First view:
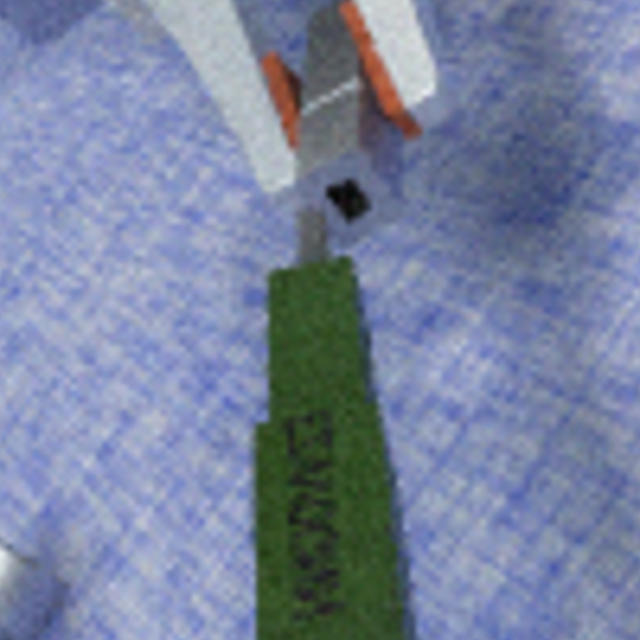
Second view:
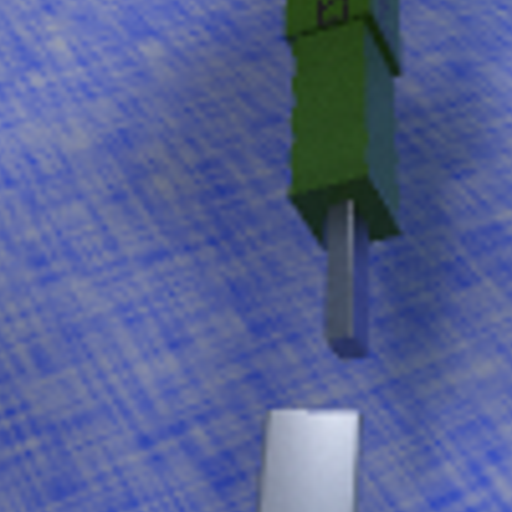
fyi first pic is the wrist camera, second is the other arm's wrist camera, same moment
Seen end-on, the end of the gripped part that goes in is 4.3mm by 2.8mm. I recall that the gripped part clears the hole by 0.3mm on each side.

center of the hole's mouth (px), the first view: (349, 199)
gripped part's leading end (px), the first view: (313, 224)
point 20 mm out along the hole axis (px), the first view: (347, 306)
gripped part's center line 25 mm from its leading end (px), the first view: (323, 374)
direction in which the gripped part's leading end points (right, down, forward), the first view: [-0.03, -0.65, 0.76]
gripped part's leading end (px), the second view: (346, 348)
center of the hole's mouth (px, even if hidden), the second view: (315, 438)
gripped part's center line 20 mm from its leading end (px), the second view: (345, 172)
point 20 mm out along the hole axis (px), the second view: (329, 245)
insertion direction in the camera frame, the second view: [-0.07, 0.87, -0.48]
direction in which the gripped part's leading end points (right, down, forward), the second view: [-0.02, 0.86, -0.51]
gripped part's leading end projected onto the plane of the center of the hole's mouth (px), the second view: (342, 423)
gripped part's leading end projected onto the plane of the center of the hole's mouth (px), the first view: (315, 189)
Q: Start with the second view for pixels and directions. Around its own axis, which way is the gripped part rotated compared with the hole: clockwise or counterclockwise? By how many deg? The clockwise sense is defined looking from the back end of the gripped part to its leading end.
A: Unclear from this view: somewhere between 52.0° clockwise and 14.0° clockwise. A closer look or another angle would help.
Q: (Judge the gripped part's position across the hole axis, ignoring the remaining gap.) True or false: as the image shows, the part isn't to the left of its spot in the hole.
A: True
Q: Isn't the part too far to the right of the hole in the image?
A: Yes
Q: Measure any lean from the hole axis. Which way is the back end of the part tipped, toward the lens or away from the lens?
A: Away from the lens
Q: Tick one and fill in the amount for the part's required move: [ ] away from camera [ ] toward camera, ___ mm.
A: Away from camera, 2.9 mm
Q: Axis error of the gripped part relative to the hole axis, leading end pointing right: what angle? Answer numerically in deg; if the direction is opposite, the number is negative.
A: 3.1
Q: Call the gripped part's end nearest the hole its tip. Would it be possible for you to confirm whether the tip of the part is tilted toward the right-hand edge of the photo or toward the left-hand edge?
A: It is tilted toward the right-hand edge.
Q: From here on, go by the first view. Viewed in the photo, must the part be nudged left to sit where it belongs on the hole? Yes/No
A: No
